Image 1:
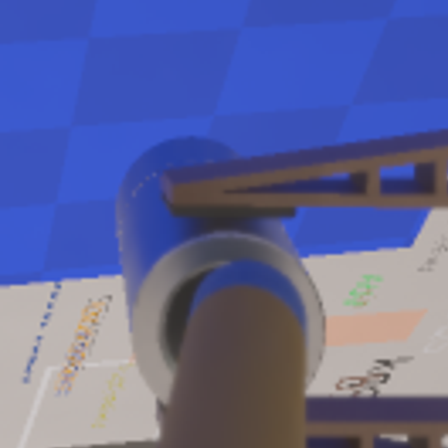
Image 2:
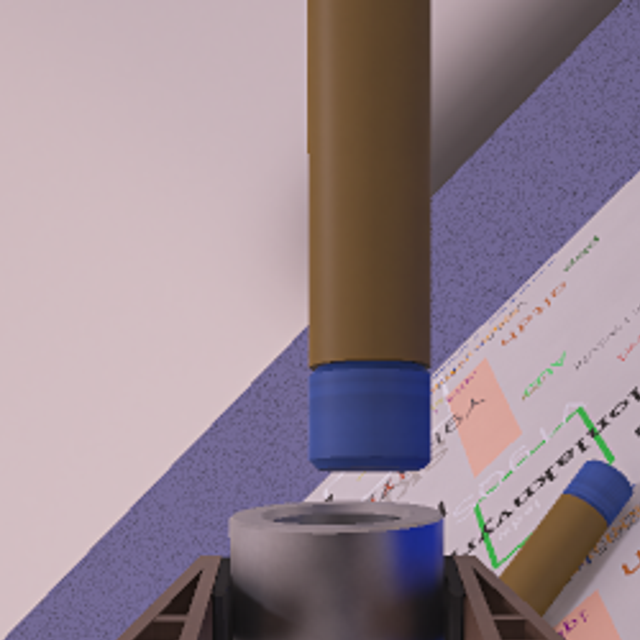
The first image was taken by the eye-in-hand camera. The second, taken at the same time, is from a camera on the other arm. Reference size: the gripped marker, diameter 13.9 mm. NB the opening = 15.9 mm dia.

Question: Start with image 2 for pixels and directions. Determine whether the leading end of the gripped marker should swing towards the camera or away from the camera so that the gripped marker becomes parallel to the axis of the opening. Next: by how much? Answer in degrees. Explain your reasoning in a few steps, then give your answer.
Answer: If it were straight, the gripped marker would be seen about 84° from end-on
It's seen about 94° from end-on
Its rear end leans 94 - 84 = 10° away from the camera, so its leading end points towards the camera
Final answer: 10° away

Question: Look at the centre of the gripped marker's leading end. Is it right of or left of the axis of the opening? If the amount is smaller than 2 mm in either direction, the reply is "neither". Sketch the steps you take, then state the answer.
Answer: Leading end at (370, 469), opening at (336, 513)
Gap along the axis ≈ 5.2 mm
Pushed straight in, it lands at (371, 515)
Its miss has a component of 34.7 px right
Scale that way ≈ 8.75 px/mm
Offset = 34.7 / 8.75 = 4.0 mm
Final answer: Right

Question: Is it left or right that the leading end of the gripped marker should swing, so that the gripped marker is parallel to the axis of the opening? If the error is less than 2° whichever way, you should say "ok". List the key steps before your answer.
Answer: Leading end at (370, 469)
30 mm back along its center line: (369, 201)
If it were straight, that would be at (367, 194)
The difference has a component of 3.0 px right
At about 9.05 px/mm, that's 3.0 / 9.05 = 0.3 mm
Its rear end leans asin(0.3 / 30) = 1° that way, so its leading end points left
Final answer: ok

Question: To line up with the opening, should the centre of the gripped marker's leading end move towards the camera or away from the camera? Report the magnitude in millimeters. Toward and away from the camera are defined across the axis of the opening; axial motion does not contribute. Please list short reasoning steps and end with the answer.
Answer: Image 2: leading end at (370, 469), opening at (336, 513)
Image 1: leading end at (249, 314), opening at (228, 331)
Let g be the gap along the axis, d the offset away from image 2's camera, and s the offset to the right in image 2
s ≈ 4.0 mm
In image 2 it looks 4.9 mm out along the axis: 0.99 g + 0.13 d = 4.9
In image 1 it looks 3.0 mm across the axis (right is positive): -0.94 d + 0.35 s = 3.0
Solving: g = 5.2 mm, d = -1.7 mm
Final answer: 1.7 mm away

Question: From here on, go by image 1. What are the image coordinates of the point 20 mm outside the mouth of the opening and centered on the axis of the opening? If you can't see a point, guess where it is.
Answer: (248, 394)

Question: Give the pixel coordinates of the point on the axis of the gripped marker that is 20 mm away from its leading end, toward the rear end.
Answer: (241, 373)

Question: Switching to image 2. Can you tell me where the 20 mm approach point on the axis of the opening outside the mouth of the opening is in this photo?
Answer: (333, 336)

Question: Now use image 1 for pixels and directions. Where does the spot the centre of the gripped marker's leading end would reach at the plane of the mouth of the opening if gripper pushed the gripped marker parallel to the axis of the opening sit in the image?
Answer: (244, 300)

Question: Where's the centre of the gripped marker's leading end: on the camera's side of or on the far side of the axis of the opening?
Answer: Camera's side

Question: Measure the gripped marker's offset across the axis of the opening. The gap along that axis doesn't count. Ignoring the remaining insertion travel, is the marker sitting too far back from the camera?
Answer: No.

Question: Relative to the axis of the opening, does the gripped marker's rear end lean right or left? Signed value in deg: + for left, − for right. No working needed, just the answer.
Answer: 9

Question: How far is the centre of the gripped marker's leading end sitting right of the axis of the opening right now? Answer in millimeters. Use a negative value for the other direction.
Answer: 3.1

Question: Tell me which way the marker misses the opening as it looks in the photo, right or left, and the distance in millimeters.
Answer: Right, 3.1 millimeters
